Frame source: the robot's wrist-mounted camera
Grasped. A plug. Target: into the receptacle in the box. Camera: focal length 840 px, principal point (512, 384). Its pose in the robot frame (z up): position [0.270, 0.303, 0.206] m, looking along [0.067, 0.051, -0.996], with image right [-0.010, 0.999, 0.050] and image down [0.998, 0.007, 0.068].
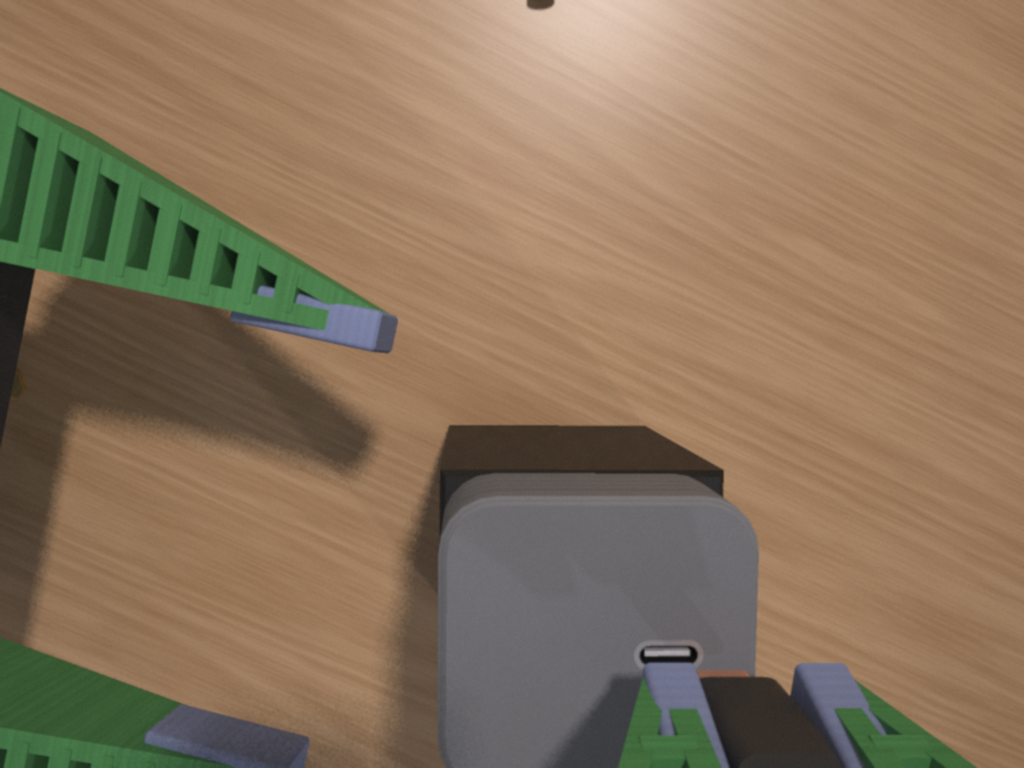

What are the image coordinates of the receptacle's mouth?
(668, 655)
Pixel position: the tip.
(720, 677)
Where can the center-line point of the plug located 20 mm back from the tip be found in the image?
(765, 743)
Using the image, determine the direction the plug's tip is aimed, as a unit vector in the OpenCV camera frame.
[-0.03, -0.05, 1.00]
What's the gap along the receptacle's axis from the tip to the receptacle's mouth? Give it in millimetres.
2.0 mm
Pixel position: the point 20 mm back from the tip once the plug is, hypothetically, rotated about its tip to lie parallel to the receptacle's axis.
(769, 745)
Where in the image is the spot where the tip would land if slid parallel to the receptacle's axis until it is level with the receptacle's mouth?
(716, 671)
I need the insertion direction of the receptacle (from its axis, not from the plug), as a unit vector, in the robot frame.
[0.00, 0.00, -1.00]
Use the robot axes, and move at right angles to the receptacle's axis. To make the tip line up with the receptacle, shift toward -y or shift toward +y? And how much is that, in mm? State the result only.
-y, 7.2 mm
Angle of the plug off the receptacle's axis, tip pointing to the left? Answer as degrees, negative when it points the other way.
-1
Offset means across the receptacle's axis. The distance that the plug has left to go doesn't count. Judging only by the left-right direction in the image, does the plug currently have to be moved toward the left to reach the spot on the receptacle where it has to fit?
Yes
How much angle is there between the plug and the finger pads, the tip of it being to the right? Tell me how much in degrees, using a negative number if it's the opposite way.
0
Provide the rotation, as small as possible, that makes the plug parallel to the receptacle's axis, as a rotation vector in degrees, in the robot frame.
[-1, 1, 0]
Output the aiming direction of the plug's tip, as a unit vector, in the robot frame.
[0.02, 0.02, -1.00]
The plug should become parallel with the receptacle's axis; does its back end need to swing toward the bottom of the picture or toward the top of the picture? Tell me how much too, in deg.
down, 1°
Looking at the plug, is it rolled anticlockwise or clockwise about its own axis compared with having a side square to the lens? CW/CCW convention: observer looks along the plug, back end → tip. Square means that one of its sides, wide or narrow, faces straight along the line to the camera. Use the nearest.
clockwise
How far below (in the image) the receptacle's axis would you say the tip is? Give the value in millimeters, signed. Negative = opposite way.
2.7
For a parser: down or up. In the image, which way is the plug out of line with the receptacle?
down
